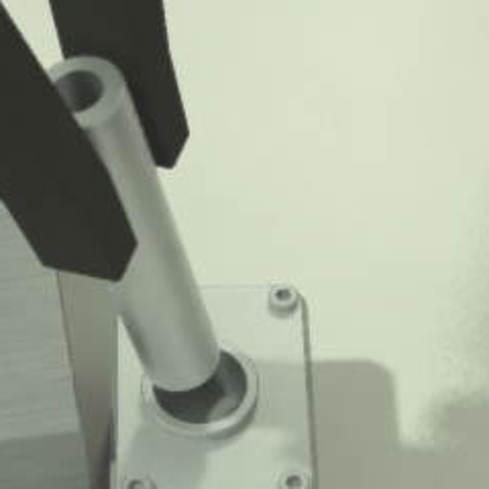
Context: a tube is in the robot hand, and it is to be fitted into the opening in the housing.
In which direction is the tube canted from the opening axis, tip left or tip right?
Right
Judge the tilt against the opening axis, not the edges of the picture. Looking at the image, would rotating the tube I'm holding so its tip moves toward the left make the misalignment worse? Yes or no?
No
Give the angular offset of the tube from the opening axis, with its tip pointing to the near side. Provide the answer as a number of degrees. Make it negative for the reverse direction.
-1
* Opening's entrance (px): (200,383)
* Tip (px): (181,357)
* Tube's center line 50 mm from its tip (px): (124,212)
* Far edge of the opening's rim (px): (199,344)
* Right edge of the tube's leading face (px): (220,352)
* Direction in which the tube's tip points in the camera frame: [0.11, 0.52, 0.85]
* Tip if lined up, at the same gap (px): (199,357)
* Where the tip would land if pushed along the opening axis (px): (182,383)
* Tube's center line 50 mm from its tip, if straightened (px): (177,204)
